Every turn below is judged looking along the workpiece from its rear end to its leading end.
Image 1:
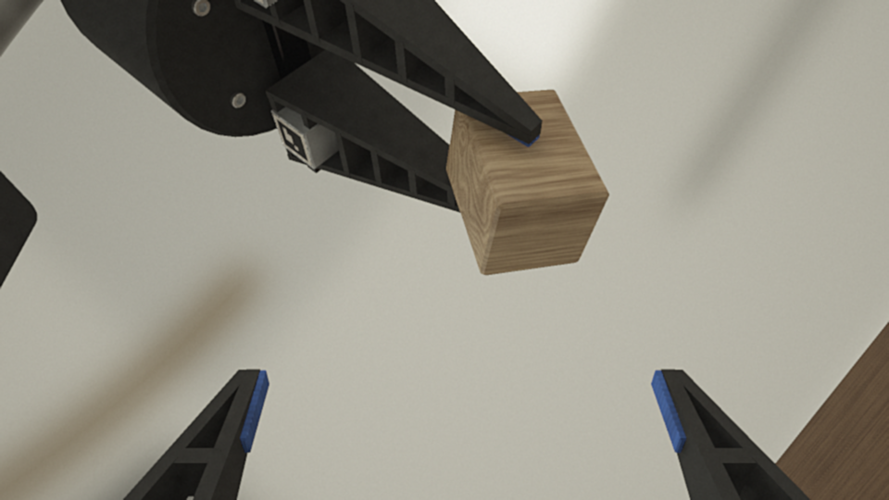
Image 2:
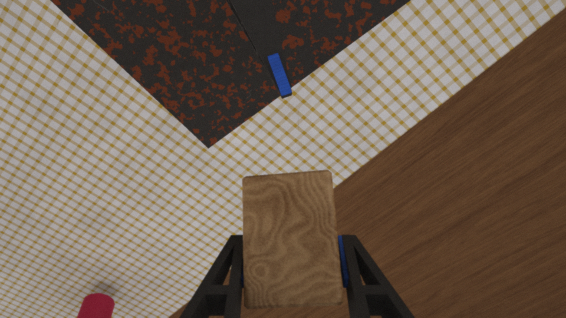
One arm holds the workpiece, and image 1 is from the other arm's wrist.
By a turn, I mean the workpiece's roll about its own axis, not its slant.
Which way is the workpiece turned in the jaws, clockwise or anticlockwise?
Anticlockwise
